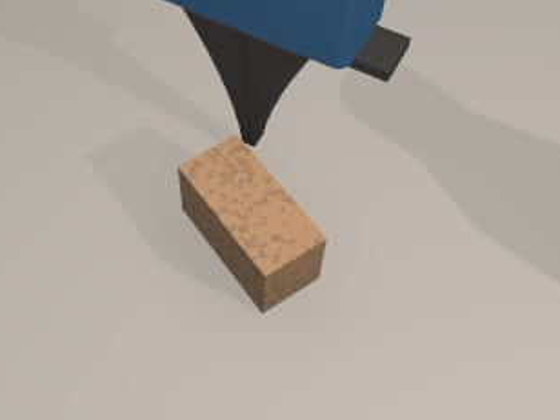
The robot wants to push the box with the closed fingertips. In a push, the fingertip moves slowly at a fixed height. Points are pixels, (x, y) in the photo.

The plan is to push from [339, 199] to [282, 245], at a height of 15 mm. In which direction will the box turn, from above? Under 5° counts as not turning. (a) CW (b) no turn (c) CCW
a
